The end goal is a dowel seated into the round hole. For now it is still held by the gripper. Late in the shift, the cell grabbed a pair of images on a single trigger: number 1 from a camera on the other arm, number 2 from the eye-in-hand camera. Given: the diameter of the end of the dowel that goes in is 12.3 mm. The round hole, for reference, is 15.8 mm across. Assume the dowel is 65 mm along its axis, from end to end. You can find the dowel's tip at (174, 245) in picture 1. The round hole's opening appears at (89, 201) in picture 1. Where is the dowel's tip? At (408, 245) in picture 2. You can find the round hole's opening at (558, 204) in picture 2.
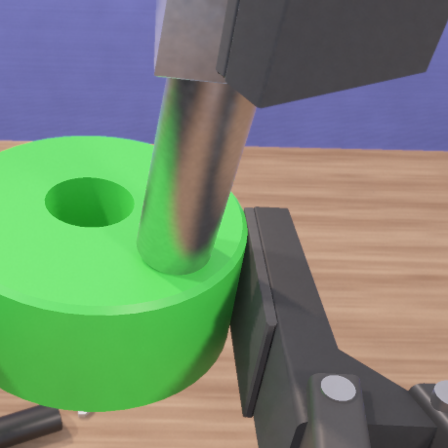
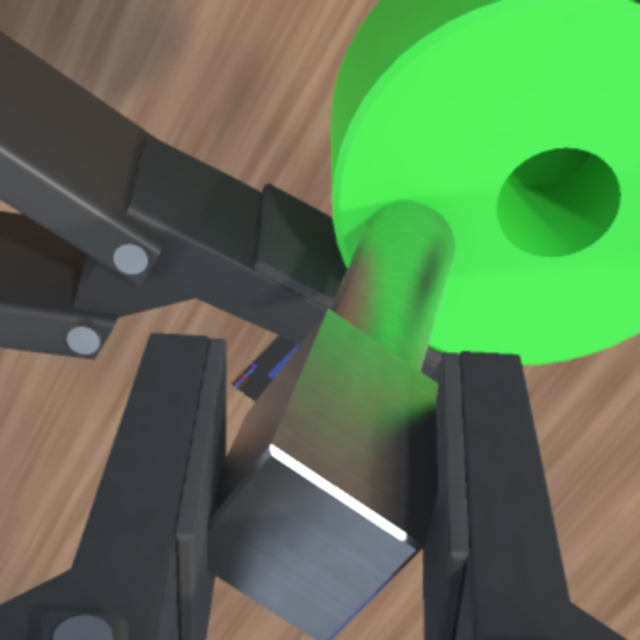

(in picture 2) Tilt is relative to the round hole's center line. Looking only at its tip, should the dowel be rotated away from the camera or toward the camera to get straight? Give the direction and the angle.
Toward the camera, 7°
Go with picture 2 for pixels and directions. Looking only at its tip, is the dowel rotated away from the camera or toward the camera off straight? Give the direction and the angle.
Away from the camera, 7°
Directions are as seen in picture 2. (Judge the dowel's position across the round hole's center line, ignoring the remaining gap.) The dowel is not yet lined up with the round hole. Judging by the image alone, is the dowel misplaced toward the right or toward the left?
Toward the left
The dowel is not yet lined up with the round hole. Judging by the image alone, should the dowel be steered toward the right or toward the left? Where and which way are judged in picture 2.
Toward the right
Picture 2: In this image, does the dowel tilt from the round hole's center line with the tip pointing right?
Yes
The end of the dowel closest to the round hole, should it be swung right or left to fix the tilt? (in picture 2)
It should be swung left.
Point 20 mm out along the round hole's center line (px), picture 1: (94, 96)
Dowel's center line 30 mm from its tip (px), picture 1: (210, 97)
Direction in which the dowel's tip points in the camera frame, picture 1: [-0.08, 0.60, 0.80]
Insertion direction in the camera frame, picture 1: [-0.04, 0.76, 0.64]
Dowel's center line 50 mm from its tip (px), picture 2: (330, 464)
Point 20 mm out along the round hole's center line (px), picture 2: (580, 289)
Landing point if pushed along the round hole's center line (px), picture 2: (407, 238)
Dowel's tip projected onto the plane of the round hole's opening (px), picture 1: (173, 252)
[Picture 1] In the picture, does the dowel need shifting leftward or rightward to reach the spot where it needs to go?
It needs shifting leftward.
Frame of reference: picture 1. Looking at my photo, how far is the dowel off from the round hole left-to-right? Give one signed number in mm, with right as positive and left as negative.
+15 mm
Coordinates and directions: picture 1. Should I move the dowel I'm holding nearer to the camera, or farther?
I should move it farther.
